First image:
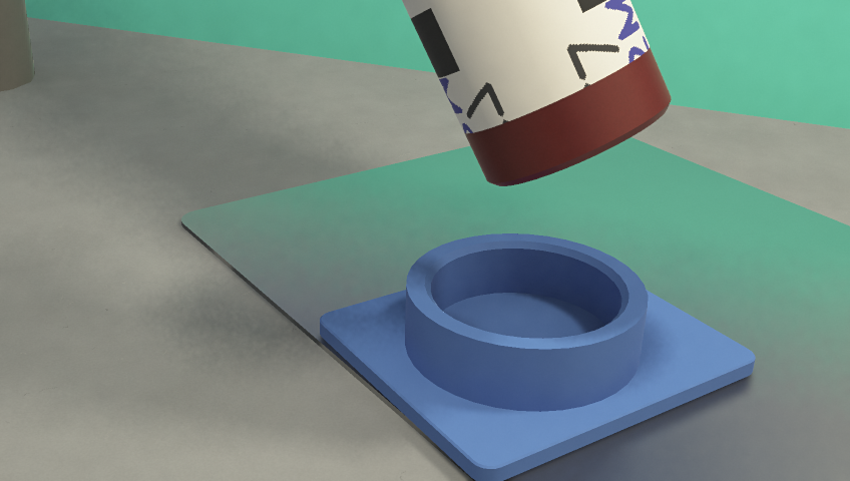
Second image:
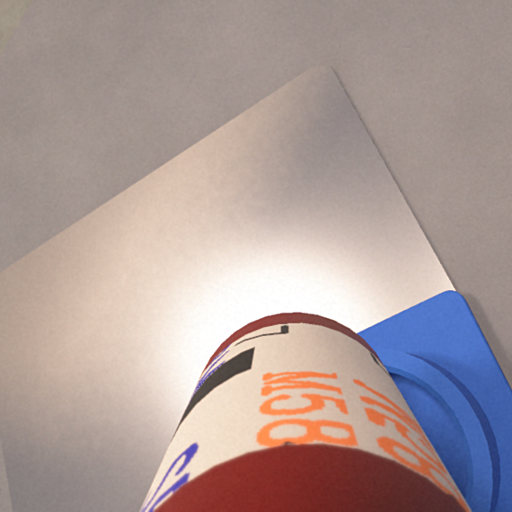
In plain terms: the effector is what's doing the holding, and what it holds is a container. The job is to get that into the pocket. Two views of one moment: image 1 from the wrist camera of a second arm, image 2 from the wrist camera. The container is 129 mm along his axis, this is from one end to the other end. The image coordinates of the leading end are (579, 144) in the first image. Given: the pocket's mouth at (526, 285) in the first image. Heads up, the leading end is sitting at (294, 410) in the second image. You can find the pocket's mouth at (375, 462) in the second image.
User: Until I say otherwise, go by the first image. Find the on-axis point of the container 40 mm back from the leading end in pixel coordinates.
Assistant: (521, 15)
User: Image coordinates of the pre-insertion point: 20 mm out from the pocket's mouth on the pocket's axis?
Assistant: (530, 229)
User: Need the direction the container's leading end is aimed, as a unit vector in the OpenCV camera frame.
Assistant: [0.43, 0.88, 0.18]
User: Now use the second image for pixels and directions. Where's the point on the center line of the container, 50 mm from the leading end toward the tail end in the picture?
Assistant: (299, 496)
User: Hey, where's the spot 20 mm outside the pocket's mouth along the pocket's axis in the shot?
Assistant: (356, 468)
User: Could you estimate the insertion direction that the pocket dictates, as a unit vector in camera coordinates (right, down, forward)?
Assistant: [0.42, 0.28, 0.86]
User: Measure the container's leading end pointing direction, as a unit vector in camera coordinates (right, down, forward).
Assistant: [0.00, 0.00, 1.00]
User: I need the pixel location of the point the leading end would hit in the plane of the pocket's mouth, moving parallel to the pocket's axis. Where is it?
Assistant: (355, 407)
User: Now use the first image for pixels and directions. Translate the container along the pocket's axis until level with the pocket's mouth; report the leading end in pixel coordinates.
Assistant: (562, 311)
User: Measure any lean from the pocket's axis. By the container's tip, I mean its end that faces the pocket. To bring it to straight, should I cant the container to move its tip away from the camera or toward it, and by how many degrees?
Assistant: Tip away from the camera, 10°
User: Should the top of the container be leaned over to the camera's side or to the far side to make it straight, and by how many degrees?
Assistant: To the camera's side, 10 degrees.
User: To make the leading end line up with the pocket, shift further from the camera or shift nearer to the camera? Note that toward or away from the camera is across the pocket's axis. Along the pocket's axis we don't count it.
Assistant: Further
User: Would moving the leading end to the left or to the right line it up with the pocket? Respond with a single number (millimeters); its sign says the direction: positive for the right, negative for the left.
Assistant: -12
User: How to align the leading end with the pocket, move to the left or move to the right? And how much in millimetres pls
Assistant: Left, 12 mm
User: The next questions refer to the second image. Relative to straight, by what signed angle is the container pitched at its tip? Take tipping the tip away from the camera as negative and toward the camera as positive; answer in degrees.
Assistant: -21°
